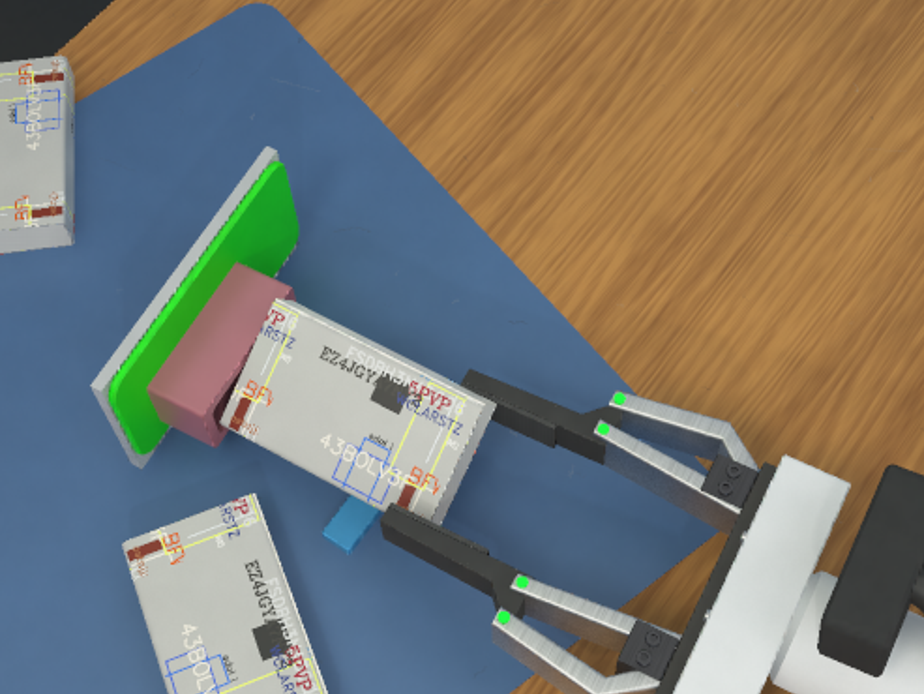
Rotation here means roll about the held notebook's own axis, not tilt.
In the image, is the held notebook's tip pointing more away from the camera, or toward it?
Away

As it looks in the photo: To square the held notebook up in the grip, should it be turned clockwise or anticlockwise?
Clockwise

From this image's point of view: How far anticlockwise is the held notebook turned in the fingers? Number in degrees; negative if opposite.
+30

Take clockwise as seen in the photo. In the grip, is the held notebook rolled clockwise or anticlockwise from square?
Anticlockwise
